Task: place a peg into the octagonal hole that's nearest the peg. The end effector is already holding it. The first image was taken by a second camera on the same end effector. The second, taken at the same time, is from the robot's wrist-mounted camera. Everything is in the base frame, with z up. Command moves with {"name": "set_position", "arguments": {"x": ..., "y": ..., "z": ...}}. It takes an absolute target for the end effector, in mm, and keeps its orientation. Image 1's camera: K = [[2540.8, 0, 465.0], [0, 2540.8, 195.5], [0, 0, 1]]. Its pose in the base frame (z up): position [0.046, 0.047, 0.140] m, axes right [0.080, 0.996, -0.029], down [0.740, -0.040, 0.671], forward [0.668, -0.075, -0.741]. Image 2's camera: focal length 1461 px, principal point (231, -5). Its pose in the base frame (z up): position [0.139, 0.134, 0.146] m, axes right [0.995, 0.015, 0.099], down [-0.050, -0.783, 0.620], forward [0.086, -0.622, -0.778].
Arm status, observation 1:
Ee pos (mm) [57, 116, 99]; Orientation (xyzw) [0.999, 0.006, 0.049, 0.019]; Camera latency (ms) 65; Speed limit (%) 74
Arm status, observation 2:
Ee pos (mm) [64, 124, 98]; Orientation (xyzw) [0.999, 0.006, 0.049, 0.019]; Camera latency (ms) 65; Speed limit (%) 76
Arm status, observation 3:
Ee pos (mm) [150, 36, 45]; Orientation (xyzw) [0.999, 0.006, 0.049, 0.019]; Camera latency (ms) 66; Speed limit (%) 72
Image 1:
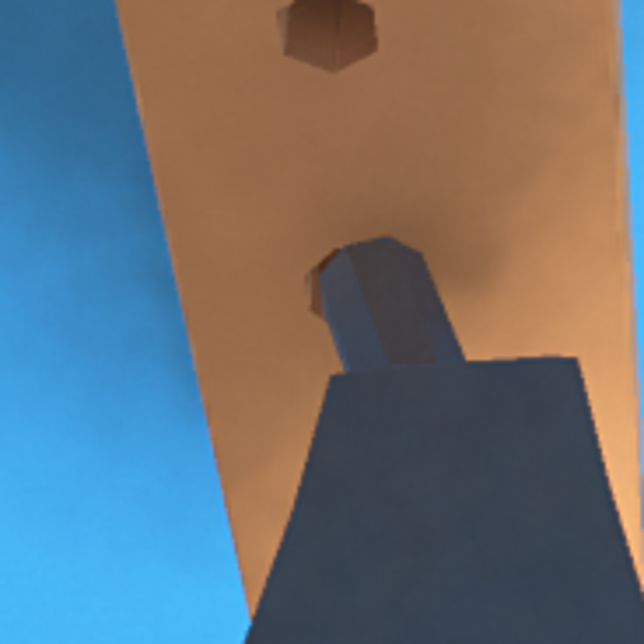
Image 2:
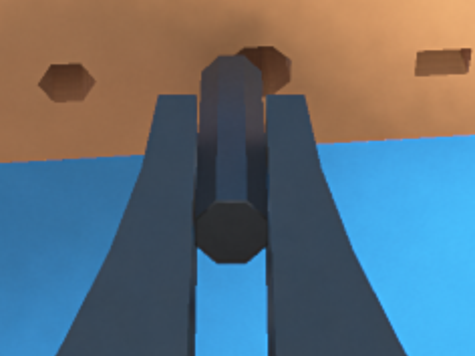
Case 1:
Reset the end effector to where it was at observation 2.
{"name": "set_position", "arguments": {"x": 64, "y": 124, "z": 98}}
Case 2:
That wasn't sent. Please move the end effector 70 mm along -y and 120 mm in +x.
{"name": "set_position", "arguments": {"x": 270, "y": -34, "z": 45}}
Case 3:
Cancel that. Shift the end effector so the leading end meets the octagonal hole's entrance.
{"name": "set_position", "arguments": {"x": 153, "y": 35, "z": 43}}
